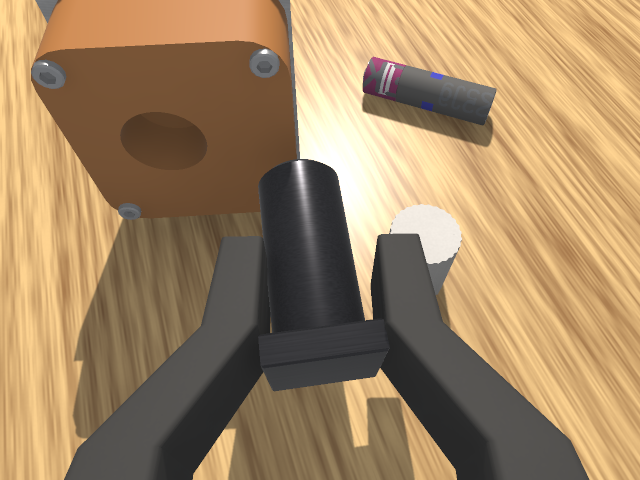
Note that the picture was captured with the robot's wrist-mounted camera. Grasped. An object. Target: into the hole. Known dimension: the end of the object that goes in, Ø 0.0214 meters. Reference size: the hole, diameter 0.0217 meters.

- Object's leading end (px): [297, 178]
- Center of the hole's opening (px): [164, 143]
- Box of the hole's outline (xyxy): [120, 112, 207, 170]
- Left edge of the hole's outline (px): [120, 140]
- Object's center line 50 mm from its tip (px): [324, 365]
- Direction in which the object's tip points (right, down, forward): [-0.14, -0.88, 0.45]
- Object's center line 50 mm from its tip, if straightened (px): [307, 361]
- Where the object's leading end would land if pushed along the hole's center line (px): [296, 155]
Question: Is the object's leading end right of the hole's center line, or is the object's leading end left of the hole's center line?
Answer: Right
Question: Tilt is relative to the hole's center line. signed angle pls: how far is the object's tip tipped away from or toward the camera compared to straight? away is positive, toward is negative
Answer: -4°
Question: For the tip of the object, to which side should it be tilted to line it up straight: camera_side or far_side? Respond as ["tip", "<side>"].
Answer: ["tip", "far_side"]
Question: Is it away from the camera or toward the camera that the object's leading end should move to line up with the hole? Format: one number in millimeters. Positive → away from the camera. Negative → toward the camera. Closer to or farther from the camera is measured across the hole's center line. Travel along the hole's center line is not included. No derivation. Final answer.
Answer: -1
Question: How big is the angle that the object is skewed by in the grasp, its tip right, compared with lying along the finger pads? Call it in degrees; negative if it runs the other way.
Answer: -7
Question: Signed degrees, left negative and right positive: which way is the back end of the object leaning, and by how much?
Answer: +5°
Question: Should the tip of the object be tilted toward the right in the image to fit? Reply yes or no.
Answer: yes
